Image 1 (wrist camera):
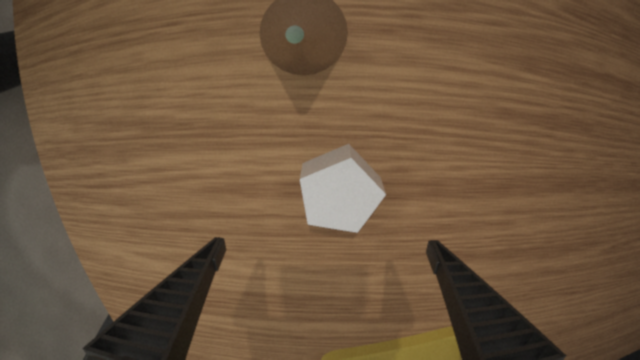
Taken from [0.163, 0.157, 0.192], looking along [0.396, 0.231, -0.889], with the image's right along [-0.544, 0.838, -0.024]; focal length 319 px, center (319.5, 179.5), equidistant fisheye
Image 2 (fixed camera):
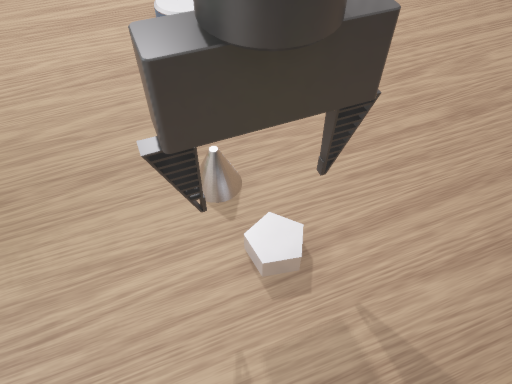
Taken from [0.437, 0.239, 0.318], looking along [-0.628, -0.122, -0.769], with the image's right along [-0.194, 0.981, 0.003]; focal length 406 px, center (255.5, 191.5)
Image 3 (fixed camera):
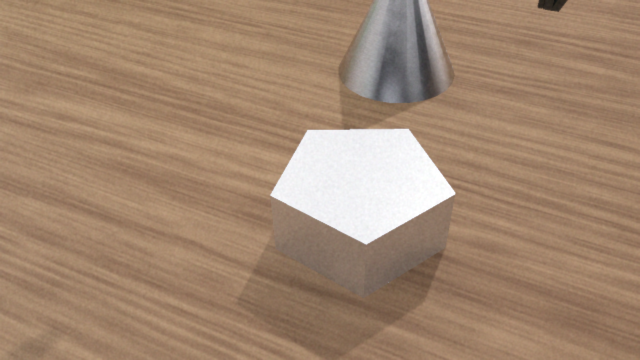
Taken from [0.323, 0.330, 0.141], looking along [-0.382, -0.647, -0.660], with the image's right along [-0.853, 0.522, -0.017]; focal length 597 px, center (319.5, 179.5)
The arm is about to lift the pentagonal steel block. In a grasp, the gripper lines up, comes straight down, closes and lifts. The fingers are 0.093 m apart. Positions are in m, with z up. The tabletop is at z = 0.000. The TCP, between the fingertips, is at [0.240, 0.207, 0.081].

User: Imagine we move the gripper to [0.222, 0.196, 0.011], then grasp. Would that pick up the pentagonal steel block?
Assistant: No.
